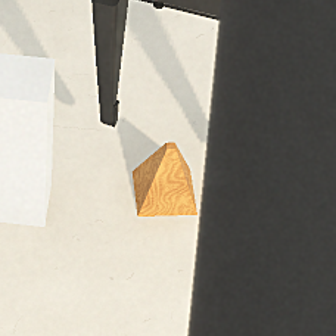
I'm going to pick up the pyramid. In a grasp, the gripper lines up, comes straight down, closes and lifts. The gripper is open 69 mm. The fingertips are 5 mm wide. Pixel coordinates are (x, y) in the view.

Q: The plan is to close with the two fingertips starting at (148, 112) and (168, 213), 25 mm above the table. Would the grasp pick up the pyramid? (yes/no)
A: yes
